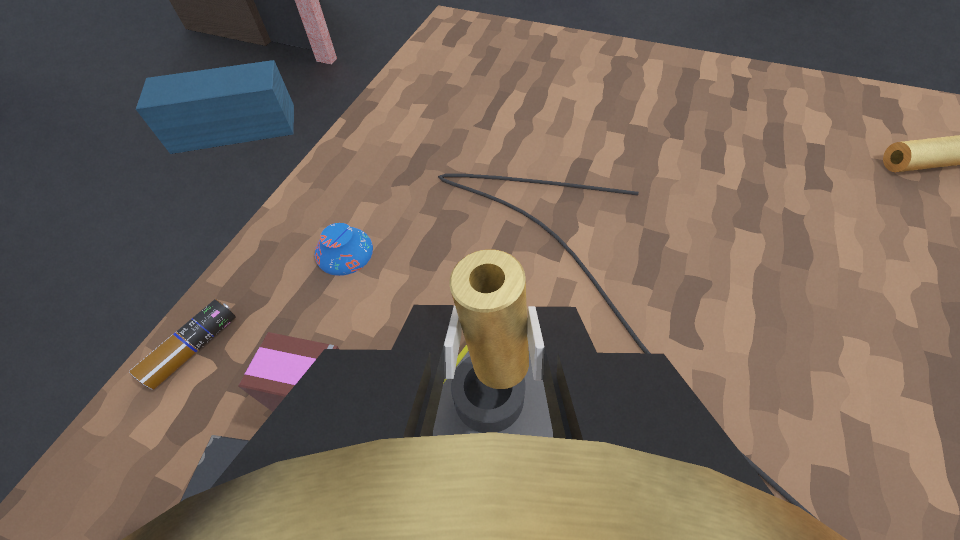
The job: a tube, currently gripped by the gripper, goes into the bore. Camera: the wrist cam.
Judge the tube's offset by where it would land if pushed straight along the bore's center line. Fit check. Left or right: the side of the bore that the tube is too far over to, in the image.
Right

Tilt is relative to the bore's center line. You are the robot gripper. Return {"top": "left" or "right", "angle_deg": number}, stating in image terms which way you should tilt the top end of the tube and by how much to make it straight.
{"top": "right", "angle_deg": 3.9}

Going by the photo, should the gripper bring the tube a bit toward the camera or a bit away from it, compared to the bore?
A bit away from the camera, 3.2 mm.
